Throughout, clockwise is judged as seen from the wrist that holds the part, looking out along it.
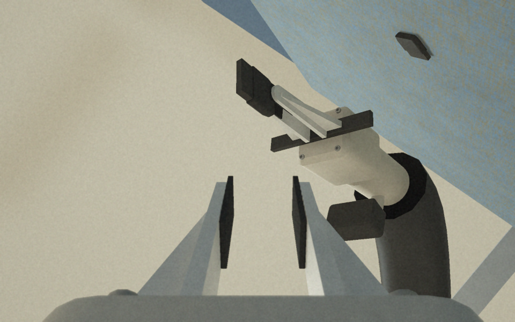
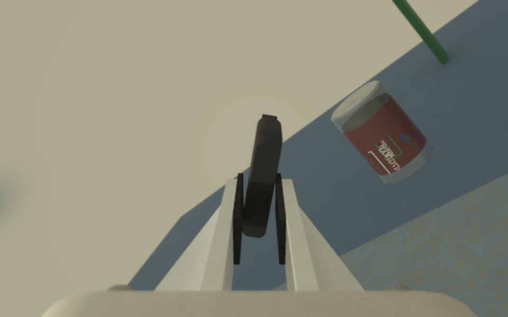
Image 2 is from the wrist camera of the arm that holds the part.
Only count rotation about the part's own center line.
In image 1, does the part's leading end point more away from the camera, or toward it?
toward
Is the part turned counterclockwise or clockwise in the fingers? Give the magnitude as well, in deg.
clockwise, 9 degrees
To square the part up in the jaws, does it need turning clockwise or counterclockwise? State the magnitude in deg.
counterclockwise, 9 degrees
